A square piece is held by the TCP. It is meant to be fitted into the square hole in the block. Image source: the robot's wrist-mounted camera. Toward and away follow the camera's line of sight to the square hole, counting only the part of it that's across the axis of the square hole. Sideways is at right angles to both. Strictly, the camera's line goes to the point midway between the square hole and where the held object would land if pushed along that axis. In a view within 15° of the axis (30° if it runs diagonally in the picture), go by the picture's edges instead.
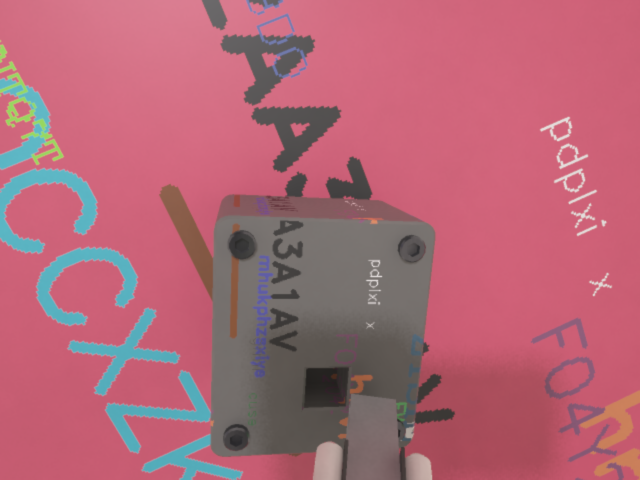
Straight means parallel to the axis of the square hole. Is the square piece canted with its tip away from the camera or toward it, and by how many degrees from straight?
Tip toward the camera, 5.1°

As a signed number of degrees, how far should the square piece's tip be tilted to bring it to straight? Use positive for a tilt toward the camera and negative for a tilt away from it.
-5.1°

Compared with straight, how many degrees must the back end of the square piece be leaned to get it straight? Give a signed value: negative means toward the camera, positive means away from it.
-5.1°

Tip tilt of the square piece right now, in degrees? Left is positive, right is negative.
-17.8°

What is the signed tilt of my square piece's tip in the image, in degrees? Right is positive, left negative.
17.8°

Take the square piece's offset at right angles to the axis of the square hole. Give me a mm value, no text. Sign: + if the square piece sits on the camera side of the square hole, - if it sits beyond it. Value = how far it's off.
-6

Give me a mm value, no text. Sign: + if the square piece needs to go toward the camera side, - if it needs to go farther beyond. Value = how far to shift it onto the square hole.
6

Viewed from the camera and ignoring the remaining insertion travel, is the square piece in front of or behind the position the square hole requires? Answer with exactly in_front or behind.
behind

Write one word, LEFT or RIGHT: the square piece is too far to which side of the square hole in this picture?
RIGHT

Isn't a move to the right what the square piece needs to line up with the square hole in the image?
No
